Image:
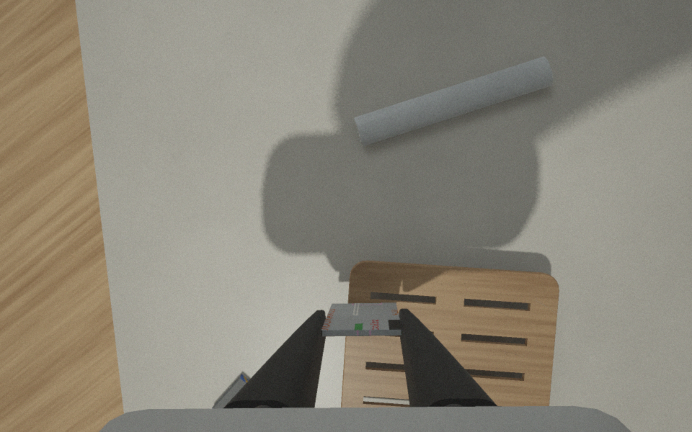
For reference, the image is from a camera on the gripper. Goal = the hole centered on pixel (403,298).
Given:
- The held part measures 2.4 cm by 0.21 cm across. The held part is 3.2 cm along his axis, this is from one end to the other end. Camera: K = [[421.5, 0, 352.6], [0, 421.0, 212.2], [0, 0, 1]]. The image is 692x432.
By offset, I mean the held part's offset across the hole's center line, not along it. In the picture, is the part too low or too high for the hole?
It's too low in the picture.
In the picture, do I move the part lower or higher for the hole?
Move it higher in the picture.
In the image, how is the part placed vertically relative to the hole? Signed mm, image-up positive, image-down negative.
-2 mm
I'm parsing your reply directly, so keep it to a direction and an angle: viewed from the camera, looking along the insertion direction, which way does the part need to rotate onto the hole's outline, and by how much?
clockwise 5°
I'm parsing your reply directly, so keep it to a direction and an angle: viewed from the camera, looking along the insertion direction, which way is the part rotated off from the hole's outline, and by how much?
counterclockwise 5°
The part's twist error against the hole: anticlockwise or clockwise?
The twist error is anticlockwise.
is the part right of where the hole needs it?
no
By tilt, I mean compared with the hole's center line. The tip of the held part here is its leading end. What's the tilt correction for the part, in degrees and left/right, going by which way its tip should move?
2° left
